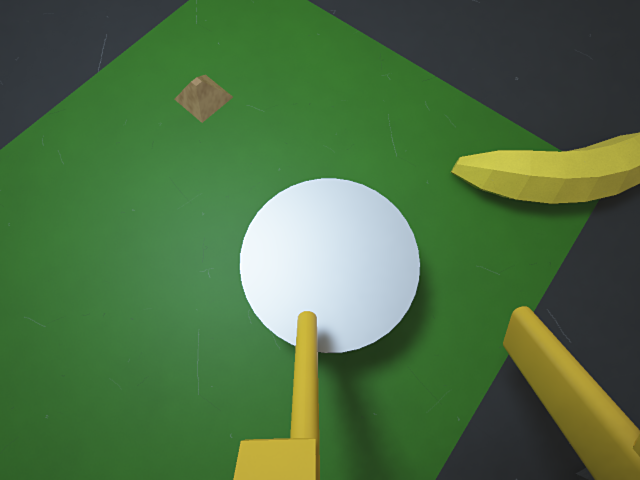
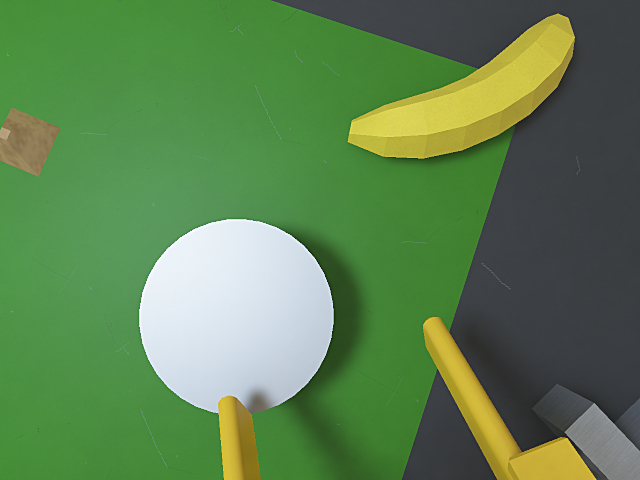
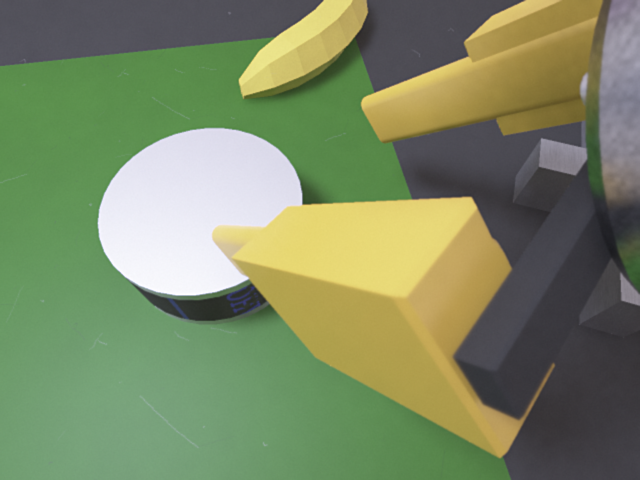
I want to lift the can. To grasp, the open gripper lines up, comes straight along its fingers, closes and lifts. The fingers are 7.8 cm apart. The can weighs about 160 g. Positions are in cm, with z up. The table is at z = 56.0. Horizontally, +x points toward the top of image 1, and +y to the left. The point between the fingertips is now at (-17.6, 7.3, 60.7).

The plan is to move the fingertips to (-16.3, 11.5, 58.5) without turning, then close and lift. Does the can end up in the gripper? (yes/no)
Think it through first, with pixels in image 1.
Open fingertips: (230, 305) and (391, 302)
Their height above the table: 2.5 cm
Way in: a finger hits the can at (401, 318).
Answer: no

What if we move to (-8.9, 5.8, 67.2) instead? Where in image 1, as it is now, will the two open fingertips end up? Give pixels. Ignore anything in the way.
(368, 27) and (618, 25)
